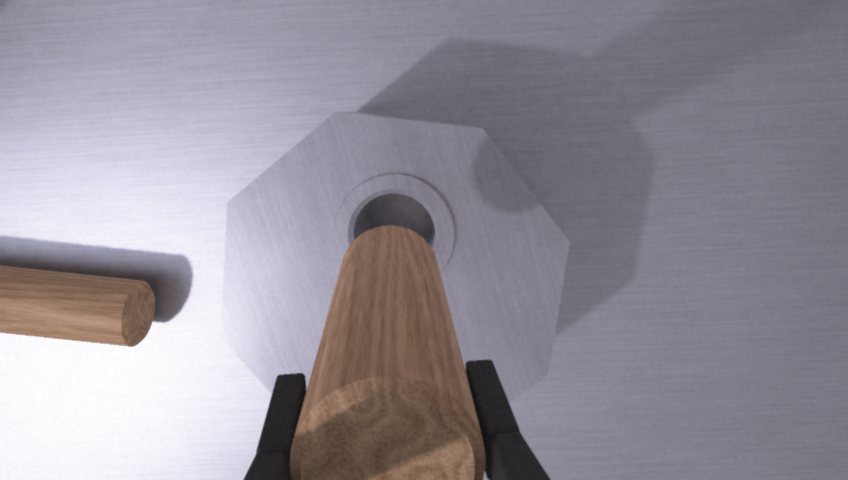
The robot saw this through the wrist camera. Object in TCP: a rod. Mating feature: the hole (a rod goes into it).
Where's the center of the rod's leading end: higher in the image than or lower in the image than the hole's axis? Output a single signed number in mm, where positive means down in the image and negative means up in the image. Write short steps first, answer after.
Tip at (389,271), hole at (393,235)
Gap along the axis ≈ 45.5 mm
Pushed straight in, it lands at (399,243)
Its miss has a component of 8.0 px down in the image
Scale that way ≈ 2.5 px/mm
Offset = 8.0 / 2.5 = 3.2 mm
Answer: 3.2
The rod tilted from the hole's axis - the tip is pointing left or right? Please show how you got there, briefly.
Tip at (389,271)
50 mm back along its center line: (389,331)
If it were straight, that would be at (372,321)
The difference has a component of 16.6 px right
At about 4.07 px/mm, that's 16.6 / 4.07 = 4.1 mm
Its back end leans asin(4.1 / 50) = 5° that way, so its tip points left
Answer: left
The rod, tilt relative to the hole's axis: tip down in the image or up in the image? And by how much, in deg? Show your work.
Tip at (389,271)
50 mm back along its center line: (389,331)
If it were straight, that would be at (372,321)
The difference has a component of 9.8 px down in the image
At about 3.89 px/mm, that's 9.8 / 3.89 = 2.5 mm
Its back end leans asin(2.5 / 50) = 3° that way, so its tip points up in the image
Answer: 3 degrees up
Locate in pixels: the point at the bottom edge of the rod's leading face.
(390,311)
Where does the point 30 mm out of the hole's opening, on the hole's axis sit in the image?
(387,251)
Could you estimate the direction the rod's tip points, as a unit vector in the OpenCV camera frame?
[-0.06, -0.25, 0.97]
